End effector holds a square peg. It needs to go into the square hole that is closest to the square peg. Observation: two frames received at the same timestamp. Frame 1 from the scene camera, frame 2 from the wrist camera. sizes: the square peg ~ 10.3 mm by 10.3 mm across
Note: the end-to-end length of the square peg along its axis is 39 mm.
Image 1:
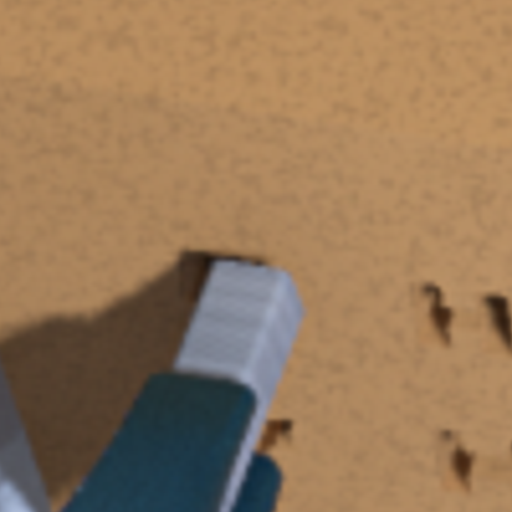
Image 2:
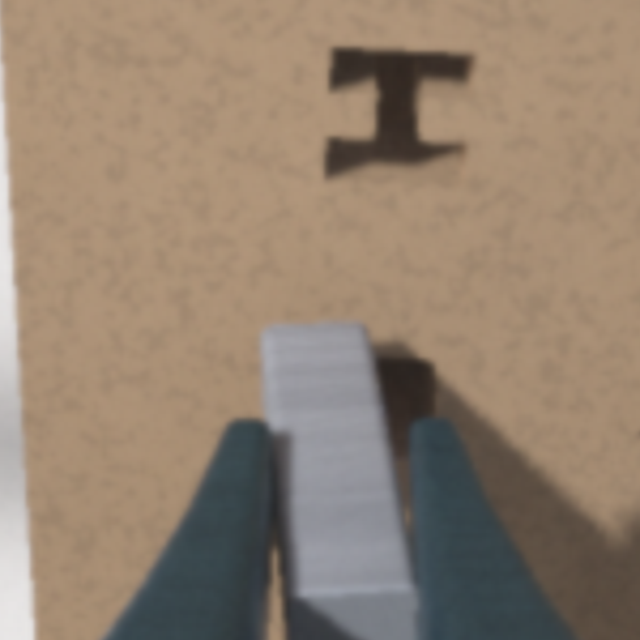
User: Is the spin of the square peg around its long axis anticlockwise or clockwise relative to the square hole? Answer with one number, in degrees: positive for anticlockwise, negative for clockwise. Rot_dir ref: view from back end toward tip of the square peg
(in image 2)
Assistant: 3

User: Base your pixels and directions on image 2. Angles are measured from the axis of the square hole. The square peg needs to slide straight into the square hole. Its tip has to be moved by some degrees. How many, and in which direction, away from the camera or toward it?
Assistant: 3 degrees, away from the camera.

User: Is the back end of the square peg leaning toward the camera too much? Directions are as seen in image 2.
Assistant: No

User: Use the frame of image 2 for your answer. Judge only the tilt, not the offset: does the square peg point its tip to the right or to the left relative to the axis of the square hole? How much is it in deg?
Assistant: 5 degrees left

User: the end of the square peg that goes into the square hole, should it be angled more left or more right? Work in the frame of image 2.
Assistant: right

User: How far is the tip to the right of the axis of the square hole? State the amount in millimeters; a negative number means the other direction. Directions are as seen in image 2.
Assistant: -6.1

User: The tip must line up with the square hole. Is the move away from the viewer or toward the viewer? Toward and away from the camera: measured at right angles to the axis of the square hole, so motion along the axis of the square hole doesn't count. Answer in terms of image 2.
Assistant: Away

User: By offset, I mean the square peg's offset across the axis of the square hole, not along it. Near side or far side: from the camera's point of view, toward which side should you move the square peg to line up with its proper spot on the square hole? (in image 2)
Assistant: Far side
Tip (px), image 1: x=260, y=285
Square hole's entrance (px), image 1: x=224, y=283
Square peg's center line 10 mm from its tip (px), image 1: x=234, y=352
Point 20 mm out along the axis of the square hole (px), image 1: x=176, y=410
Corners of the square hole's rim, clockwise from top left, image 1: x=172, y=248, x=262, y=262, x=275, y=318, x=188, y=304
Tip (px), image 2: x=314, y=366
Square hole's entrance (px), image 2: x=376, y=408
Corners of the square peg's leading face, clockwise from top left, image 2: x=260, y=324, x=368, y=319, x=367, y=408, x=262, y=413
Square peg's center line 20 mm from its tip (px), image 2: x=332, y=493
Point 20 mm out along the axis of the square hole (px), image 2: x=381, y=526
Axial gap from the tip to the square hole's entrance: 4.0 mm
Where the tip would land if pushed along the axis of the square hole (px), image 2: x=315, y=346
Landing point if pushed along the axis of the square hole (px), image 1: x=269, y=260
